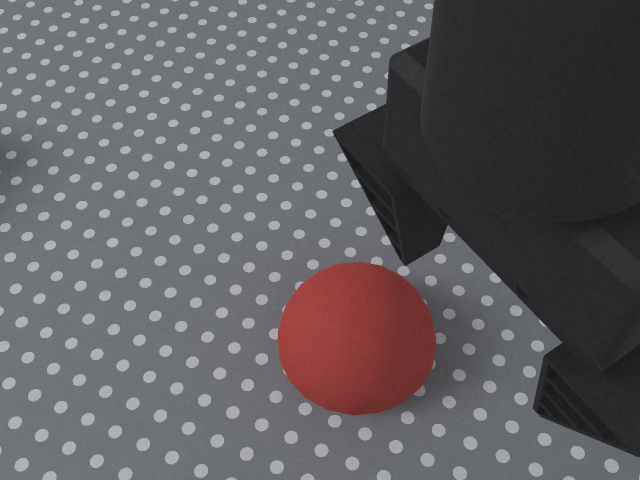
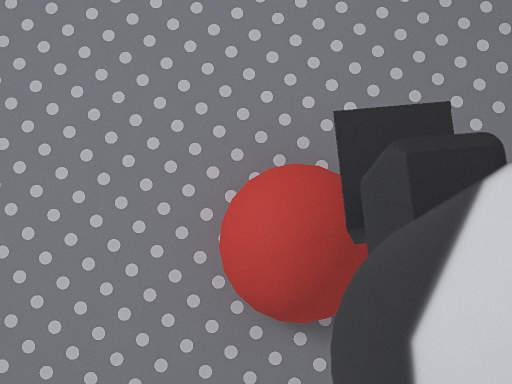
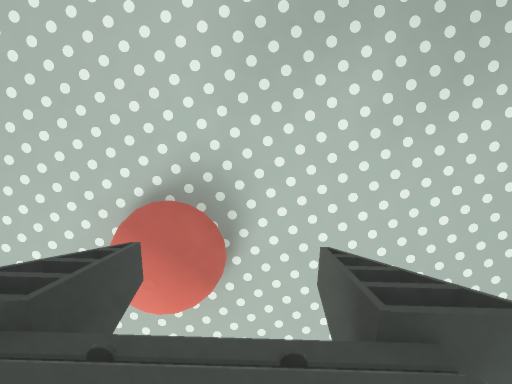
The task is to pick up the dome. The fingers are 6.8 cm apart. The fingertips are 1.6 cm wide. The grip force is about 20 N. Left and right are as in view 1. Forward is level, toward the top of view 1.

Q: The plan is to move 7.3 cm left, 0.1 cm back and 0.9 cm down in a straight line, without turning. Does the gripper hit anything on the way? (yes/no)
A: no
